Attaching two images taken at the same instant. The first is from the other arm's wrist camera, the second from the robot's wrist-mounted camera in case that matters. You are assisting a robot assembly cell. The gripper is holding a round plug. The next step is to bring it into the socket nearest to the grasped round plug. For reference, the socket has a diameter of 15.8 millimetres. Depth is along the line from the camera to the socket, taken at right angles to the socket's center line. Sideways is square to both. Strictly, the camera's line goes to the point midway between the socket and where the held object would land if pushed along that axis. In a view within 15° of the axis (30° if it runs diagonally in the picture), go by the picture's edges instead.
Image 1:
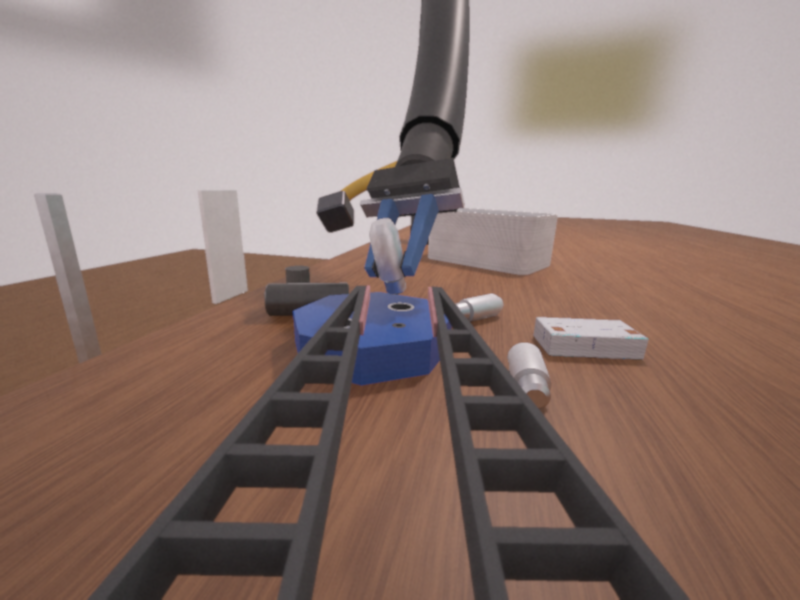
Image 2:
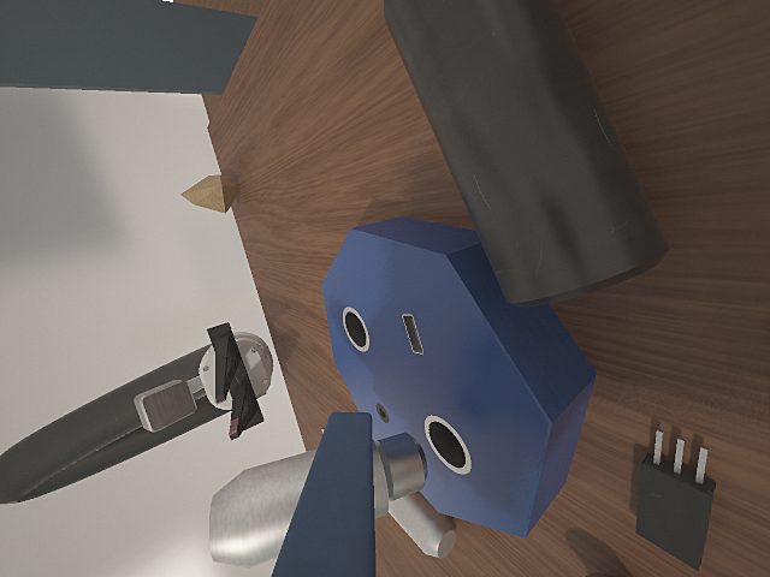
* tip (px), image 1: (396, 291)
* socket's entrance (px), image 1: (400, 306)
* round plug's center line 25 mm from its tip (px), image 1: (389, 261)
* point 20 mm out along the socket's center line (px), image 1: (401, 281)
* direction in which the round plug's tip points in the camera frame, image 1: [0.20, 0.85, 0.48]
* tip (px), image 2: (418, 457)
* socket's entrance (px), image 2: (446, 444)
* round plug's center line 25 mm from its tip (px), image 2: (337, 485)
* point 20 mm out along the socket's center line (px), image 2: (399, 484)
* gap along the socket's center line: 11.8 mm
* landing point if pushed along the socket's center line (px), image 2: (445, 435)
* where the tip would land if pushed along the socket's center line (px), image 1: (396, 306)
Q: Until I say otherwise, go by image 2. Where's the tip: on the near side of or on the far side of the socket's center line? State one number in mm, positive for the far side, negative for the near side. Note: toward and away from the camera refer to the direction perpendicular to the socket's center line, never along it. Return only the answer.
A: -2.8
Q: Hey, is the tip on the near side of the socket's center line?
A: yes
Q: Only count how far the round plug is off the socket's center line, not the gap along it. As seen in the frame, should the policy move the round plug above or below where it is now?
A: Below
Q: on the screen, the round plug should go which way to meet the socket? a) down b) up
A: a
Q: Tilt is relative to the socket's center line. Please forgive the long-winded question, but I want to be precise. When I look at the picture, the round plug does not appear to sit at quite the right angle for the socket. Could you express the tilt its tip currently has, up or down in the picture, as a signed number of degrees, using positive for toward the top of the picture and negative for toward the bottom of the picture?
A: -17°
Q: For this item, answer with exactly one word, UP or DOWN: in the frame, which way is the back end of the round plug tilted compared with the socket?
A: UP
